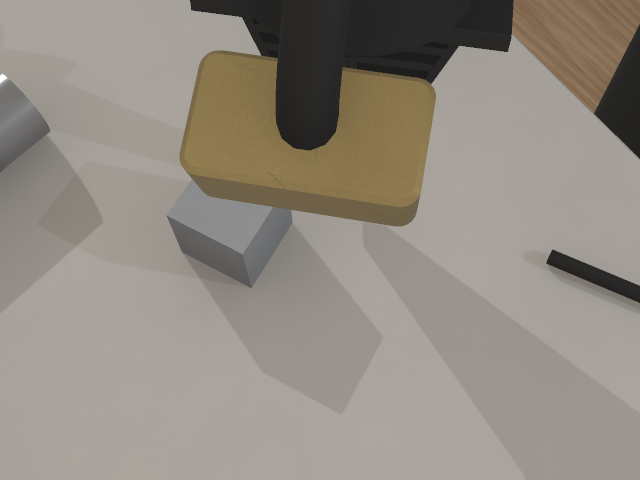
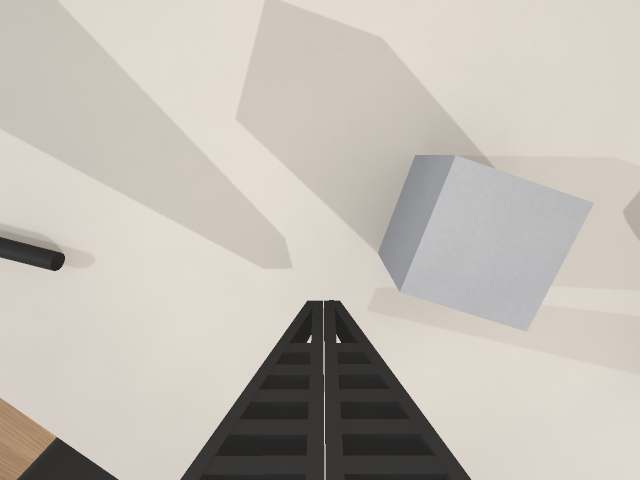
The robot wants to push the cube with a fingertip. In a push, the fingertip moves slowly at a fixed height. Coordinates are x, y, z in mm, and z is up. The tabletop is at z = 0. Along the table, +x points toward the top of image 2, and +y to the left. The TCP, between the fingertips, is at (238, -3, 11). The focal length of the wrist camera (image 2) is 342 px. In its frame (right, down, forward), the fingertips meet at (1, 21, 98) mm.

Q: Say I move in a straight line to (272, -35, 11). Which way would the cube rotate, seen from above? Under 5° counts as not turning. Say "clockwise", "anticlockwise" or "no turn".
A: clockwise

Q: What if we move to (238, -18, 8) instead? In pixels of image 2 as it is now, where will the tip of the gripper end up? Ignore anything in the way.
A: (372, 307)

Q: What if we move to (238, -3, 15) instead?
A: (323, 317)

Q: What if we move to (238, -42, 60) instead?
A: (588, 460)
